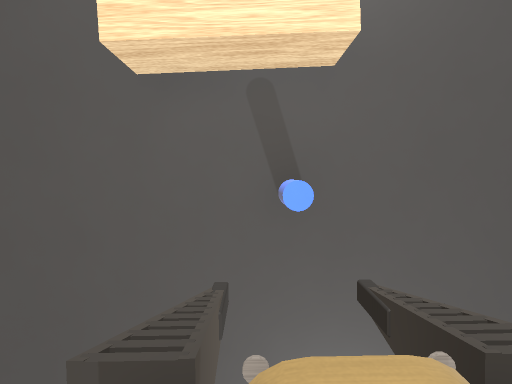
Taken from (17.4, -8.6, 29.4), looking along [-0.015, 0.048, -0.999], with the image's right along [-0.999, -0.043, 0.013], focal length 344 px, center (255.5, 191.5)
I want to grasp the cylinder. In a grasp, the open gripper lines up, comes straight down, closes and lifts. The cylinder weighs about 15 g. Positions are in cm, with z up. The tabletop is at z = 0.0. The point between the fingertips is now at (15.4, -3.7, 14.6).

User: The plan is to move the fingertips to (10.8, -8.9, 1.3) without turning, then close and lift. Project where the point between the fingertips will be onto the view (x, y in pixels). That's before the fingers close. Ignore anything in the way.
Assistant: (332, 175)

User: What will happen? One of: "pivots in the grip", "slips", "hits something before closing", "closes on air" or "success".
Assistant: hits something before closing
